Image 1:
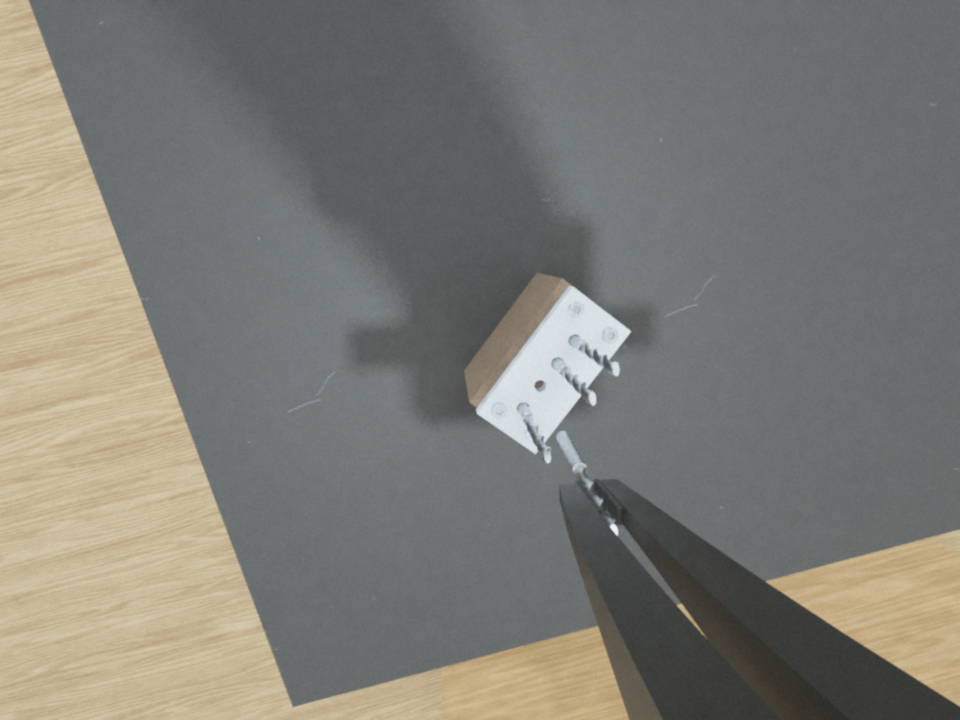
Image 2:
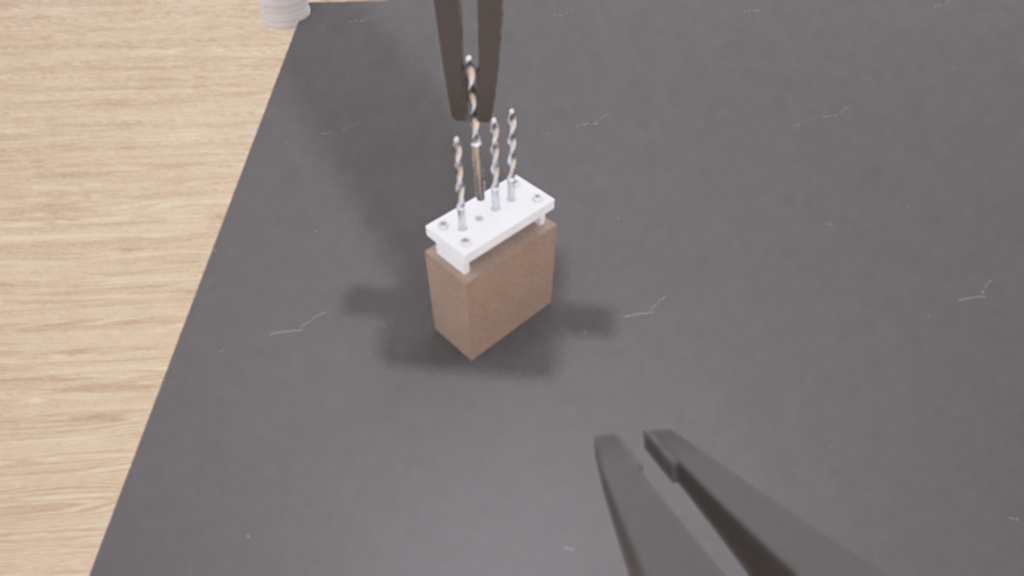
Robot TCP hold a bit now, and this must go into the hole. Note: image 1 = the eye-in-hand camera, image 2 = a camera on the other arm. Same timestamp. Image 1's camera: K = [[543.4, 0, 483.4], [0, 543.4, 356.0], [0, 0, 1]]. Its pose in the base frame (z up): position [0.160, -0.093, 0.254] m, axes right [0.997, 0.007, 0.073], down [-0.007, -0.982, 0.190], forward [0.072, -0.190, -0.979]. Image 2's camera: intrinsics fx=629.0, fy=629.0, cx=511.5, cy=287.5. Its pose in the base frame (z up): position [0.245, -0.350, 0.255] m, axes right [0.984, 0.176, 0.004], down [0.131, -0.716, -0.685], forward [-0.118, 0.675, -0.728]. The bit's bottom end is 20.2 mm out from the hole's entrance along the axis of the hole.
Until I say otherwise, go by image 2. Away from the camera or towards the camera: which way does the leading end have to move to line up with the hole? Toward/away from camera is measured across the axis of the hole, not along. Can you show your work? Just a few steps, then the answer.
Image 2: leading end at (481, 199), hole at (479, 218)
Image 1: leading end at (562, 436), hole at (540, 386)
Let g be the gap along the axis, d the offset away from image 2's camera, and s the offset to the right in image 2
s ≈ 1.0 mm
In image 2 it looks 7.6 mm out along the axis: 0.76 g + 0.65 d = 7.6
In image 1 it looks 17.0 mm out along the axis: 0.3 g - 0.88 d + 0.36 s = 17.0
Solving: g = 20.3 mm, d = -12.0 mm
So: Away
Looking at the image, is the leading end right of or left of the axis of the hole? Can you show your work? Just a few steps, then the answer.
Leading end at (481, 199), hole at (479, 218)
Gap along the axis ≈ 20.2 mm
Pushed straight in, it lands at (482, 235)
Its miss has a component of 2.3 px right
Scale that way ≈ 2.26 px/mm
Offset = 2.3 / 2.26 = 1.0 mm
So: Right
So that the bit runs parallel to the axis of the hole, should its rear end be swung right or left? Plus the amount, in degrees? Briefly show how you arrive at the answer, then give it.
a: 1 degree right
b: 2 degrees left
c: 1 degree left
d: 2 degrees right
Leading end at (481, 199)
50 mm back along its center line: (471, 87)
If it were straight, that would be at (476, 88)
The difference has a component of 5.2 px left
At about 2.82 px/mm, that's 5.2 / 2.82 = 1.8 mm
Its rear end leans asin(1.8 / 50) = 2° that way, so its leading end points right
So: d
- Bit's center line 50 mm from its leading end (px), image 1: (600, 508)
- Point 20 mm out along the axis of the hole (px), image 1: (551, 401)
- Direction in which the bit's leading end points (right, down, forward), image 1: [-0.03, -0.19, 0.98]
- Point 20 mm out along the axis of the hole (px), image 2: (477, 182)
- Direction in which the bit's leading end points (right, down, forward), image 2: [0.03, 0.69, 0.72]
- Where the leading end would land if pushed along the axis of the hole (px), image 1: (550, 417)
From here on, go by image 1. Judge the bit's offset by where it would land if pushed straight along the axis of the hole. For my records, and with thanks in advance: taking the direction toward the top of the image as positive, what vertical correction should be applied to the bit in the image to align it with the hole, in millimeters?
+11.5 mm
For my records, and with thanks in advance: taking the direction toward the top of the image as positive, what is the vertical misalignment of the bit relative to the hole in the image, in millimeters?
-11.5 mm
